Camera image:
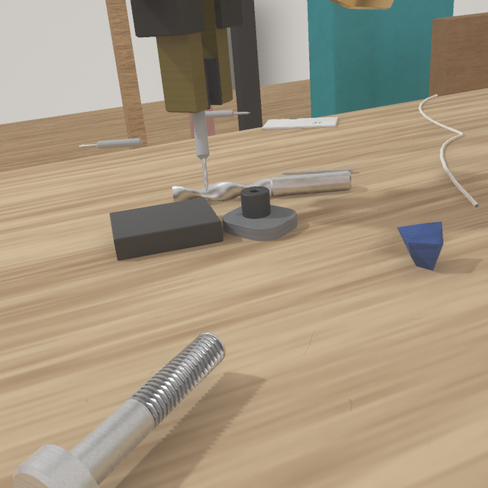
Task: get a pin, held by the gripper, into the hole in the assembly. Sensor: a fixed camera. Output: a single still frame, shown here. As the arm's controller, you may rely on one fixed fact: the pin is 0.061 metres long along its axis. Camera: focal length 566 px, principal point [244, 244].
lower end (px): [206, 190]
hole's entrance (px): [254, 190]
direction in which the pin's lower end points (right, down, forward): [0.11, 0.99, -0.02]
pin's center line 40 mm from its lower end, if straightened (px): [198, 119]
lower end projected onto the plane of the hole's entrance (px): [207, 193]
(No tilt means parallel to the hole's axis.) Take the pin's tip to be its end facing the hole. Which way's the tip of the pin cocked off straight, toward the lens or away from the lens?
Toward
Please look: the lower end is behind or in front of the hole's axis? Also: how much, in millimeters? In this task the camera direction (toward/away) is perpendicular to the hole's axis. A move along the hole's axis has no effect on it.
behind, 3 mm
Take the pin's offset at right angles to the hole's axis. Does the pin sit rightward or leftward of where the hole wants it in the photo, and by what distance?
Leftward, 27 mm
